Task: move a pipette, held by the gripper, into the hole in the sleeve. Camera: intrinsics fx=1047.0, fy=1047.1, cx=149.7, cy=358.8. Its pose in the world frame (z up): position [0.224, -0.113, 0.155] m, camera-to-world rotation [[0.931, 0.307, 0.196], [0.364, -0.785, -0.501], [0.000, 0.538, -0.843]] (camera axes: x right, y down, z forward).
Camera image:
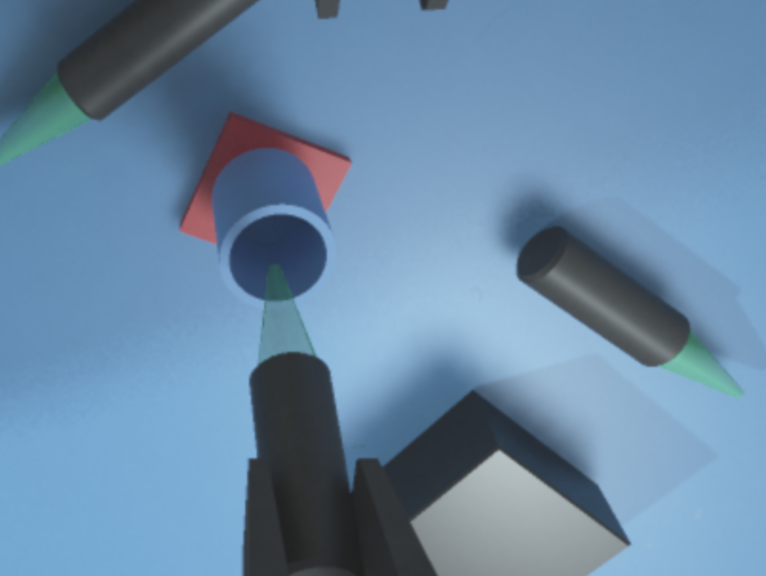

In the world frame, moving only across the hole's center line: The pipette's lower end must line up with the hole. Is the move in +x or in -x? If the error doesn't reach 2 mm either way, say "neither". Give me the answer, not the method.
neither

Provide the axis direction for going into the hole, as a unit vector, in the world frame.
[0.00, 0.00, -1.00]

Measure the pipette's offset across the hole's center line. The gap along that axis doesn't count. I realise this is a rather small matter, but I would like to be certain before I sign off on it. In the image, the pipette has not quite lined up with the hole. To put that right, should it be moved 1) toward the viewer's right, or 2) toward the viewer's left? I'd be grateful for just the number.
1

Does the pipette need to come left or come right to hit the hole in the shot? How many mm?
Right, 0.9 mm

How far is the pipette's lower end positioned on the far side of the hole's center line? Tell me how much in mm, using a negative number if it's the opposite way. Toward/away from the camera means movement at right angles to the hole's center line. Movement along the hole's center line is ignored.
0.7

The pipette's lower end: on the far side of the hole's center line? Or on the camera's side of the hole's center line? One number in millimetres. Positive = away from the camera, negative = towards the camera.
0.7

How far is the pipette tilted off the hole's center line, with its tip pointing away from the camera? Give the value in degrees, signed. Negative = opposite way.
-18

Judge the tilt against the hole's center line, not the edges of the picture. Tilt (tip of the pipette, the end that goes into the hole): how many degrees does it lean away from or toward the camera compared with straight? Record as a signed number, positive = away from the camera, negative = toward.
-18°

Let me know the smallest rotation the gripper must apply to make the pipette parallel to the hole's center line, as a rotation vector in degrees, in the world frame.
[-16, -8, 0]

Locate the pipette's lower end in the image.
[274, 268]

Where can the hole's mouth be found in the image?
[277, 258]

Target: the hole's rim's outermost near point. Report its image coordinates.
[268, 215]

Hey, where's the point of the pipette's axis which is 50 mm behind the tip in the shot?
[309, 518]

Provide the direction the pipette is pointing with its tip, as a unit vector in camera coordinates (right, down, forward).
[-0.02, -0.77, 0.64]

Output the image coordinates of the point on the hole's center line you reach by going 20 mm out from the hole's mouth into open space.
[290, 316]

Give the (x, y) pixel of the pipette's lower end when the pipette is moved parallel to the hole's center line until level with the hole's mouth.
[273, 263]
